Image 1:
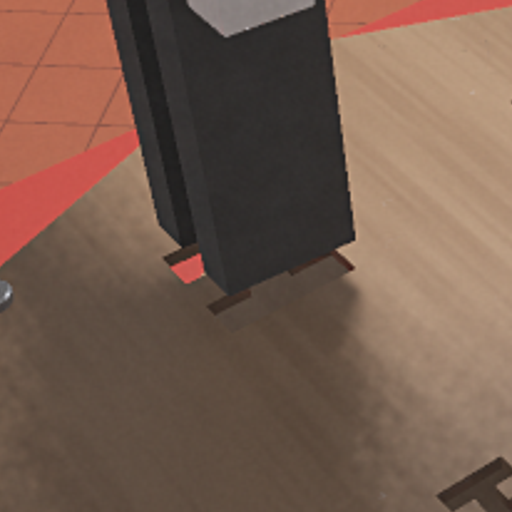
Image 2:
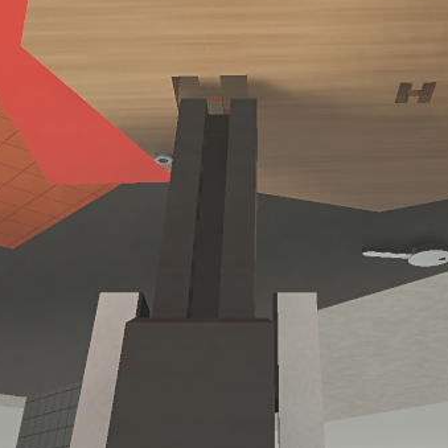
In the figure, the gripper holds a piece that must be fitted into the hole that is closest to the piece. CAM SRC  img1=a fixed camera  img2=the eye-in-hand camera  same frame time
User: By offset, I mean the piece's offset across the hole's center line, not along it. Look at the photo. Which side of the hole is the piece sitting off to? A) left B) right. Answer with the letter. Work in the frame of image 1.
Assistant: B
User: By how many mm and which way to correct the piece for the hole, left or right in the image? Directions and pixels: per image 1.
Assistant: 0.7 mm left
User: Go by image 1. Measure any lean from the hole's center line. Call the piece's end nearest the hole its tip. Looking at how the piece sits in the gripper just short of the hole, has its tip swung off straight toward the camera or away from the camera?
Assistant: Its tip has swung 3° toward the camera.
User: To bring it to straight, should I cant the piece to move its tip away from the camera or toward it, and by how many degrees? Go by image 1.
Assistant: Tip away from the camera, 3°
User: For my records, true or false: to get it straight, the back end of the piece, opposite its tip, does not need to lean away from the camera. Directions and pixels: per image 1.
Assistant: True
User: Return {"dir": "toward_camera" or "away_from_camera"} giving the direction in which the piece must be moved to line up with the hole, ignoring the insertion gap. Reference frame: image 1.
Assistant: {"dir": "away_from_camera"}
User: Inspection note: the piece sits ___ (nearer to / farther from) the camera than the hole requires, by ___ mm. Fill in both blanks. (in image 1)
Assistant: Nearer to, 2.2 mm
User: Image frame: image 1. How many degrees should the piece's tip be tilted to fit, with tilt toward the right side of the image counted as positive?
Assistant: 3°
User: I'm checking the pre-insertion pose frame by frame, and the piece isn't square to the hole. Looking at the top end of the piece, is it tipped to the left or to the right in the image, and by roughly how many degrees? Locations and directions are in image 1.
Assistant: To the right, about 3°
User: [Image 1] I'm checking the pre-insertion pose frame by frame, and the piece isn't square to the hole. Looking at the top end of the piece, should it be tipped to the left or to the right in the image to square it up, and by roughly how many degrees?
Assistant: To the left, about 3°
